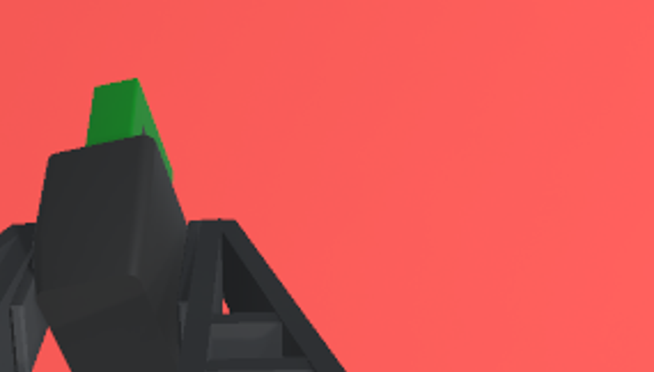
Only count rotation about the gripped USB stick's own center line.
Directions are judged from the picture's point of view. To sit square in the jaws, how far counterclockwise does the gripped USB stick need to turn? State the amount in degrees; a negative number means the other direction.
-13
